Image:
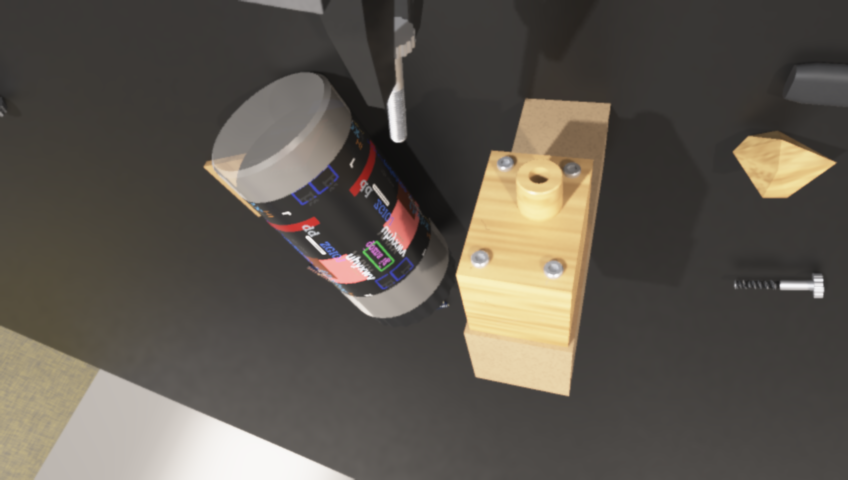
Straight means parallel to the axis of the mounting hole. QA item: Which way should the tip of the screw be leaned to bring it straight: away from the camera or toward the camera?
The tip should be leaned 3° toward the camera.

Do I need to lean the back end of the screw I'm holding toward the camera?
No.

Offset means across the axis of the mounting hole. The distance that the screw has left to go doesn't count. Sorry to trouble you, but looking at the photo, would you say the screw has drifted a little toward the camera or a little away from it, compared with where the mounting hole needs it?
away

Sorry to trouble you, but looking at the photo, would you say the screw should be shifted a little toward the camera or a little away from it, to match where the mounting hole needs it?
toward

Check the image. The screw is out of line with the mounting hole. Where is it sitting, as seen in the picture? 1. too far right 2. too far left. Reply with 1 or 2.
2

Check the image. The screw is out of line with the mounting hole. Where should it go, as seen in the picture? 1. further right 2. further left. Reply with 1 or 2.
1

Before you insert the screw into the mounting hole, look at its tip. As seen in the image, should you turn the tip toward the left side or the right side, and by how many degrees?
The right side, 9 degrees

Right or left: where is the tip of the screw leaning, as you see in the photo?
left
